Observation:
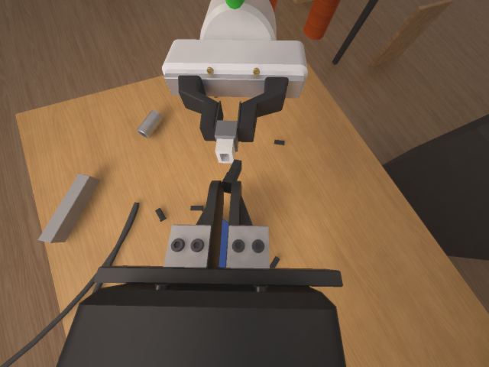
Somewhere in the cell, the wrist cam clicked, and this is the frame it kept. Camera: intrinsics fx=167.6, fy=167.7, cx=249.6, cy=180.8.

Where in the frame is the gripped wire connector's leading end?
[238, 164]
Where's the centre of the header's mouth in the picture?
[225, 157]
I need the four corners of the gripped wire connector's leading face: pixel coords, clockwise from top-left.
[234, 158], [241, 160], [241, 169], [234, 168]
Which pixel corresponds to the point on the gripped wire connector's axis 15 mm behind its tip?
[230, 180]
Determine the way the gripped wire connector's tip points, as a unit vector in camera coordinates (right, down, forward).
[0.24, -0.71, 0.66]
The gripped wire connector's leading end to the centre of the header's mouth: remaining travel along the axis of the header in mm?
1.7 mm
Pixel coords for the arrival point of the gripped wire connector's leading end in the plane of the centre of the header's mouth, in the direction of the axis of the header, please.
[238, 162]
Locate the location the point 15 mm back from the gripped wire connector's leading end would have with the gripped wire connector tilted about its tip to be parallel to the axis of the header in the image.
[236, 185]
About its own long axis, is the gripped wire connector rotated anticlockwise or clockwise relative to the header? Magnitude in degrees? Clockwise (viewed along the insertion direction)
Hard to tell from this view: somewhere between 14.0° clockwise and 20.0° anticlockwise. A closer look or another angle would help.
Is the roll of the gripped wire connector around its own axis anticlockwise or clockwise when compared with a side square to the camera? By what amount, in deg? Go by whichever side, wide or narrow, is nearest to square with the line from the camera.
Unclear from this view: somewhere between 6.0° clockwise and 28.0° anticlockwise. A closer look or another angle would help.
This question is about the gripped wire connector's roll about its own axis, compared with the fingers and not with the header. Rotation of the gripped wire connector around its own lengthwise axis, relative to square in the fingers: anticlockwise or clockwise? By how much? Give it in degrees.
Hard to tell from this view: probably between 17.0° clockwise and 17.0° anticlockwise. A closer look or another angle would help.
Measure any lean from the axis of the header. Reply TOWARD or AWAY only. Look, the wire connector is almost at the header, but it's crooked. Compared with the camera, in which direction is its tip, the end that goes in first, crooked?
AWAY
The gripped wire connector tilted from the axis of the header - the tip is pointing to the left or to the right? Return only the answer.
Right
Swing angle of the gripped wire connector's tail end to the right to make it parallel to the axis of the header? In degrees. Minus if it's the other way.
14.0
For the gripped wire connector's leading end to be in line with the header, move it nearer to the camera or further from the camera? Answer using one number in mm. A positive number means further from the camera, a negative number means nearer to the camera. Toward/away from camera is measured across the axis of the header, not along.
-3.2
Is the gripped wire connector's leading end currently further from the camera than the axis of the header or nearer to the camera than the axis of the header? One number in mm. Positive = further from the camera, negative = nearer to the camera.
3.2
